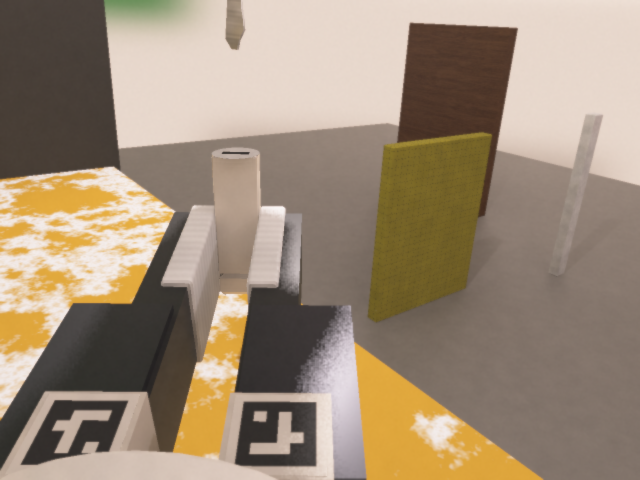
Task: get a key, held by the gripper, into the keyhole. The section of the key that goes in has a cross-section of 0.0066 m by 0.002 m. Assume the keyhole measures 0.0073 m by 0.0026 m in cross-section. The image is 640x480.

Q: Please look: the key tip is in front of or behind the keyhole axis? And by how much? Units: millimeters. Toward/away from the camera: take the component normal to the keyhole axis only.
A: behind, 51.7 mm
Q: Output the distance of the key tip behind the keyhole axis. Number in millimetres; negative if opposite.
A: +51.7
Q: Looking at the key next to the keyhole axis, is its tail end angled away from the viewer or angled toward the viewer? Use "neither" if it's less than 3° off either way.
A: neither
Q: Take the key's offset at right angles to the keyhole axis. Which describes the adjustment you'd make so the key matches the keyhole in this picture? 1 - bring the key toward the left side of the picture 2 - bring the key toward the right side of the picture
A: 1
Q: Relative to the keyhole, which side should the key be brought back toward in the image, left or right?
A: Left
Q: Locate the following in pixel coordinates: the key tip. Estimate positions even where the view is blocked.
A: [235, 49]
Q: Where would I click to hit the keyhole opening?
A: [235, 153]
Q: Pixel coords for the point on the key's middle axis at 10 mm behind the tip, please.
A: [236, 17]
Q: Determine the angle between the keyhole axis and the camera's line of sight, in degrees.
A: 76°
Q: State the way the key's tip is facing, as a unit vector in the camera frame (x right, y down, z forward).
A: [-0.12, 0.91, 0.39]
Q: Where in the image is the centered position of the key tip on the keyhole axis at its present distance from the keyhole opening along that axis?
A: [231, 62]
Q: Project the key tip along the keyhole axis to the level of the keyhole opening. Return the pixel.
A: [238, 118]
